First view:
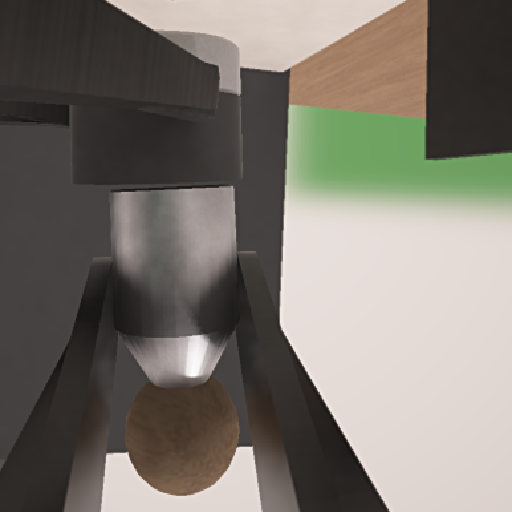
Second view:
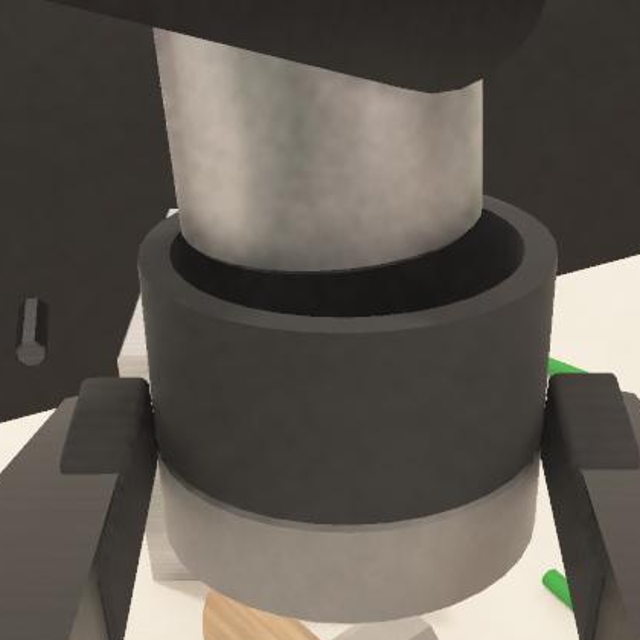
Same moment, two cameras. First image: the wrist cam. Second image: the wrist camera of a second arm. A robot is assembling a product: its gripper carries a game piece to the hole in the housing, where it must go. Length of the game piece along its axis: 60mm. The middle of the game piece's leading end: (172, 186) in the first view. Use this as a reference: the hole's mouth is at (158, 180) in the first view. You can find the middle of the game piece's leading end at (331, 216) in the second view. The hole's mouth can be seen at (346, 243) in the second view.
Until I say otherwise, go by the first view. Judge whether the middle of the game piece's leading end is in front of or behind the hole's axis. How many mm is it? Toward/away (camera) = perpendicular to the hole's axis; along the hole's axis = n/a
0.3 mm behind
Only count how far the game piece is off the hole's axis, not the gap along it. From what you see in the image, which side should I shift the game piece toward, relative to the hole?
The left
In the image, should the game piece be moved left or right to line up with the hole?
Left
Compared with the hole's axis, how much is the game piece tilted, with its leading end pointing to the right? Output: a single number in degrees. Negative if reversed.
-1.1
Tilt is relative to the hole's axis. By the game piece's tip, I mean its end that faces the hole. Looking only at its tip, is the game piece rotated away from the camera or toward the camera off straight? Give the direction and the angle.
Away from the camera, 2.8°
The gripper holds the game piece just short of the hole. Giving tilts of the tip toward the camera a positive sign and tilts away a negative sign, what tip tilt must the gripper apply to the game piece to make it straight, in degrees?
+2.8°
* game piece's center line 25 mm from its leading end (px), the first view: (177, 310)
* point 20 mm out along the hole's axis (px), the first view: (160, 278)
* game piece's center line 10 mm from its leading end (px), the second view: (322, 98)
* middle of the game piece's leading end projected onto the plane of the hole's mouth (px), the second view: (331, 232)
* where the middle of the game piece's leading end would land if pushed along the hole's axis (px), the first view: (171, 179)
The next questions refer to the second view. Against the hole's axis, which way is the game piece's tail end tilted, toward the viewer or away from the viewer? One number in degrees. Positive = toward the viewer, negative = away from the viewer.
0.6
